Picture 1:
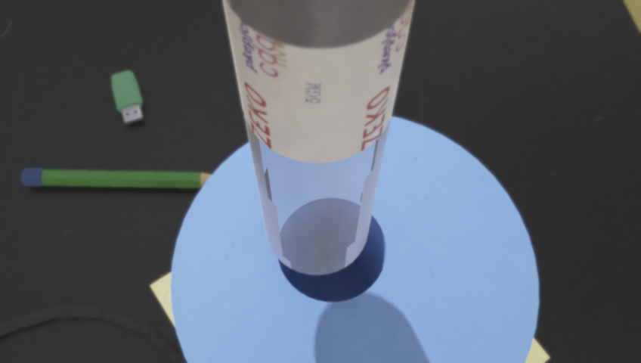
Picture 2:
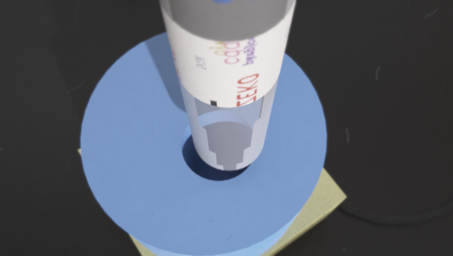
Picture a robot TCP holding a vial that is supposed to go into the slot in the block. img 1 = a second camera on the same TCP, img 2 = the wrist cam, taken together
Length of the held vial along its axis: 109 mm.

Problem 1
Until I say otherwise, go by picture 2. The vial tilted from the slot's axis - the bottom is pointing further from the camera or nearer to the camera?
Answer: further
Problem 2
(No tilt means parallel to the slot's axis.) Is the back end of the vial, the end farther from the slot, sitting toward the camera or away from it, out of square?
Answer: Toward the camera
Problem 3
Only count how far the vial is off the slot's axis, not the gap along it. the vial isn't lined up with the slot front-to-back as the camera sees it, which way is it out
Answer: forward, toward the camera
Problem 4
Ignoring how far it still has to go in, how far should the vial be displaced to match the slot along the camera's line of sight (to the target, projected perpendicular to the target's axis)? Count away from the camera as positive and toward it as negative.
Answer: +1.4 mm
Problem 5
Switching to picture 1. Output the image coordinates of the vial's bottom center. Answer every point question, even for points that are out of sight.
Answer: x=316, y=227
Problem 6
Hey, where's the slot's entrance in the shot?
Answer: x=331, y=248
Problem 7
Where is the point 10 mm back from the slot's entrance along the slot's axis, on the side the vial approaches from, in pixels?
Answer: x=332, y=234
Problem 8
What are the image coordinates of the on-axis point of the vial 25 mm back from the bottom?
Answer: x=317, y=178
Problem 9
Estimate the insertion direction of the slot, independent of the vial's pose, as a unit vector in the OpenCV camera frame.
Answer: [0.00, 0.41, 0.91]
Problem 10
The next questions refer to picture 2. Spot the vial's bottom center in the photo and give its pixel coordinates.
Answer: x=228, y=136
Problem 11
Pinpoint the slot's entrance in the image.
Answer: x=218, y=144
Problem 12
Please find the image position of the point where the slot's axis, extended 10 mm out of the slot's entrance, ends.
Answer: x=218, y=134
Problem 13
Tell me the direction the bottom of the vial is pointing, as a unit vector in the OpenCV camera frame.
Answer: [0.01, 0.34, 0.94]
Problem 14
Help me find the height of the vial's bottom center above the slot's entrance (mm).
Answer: 11.3
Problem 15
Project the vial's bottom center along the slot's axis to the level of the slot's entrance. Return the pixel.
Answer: x=228, y=148
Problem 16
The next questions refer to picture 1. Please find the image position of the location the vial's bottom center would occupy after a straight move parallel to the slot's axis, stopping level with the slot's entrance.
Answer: x=317, y=243
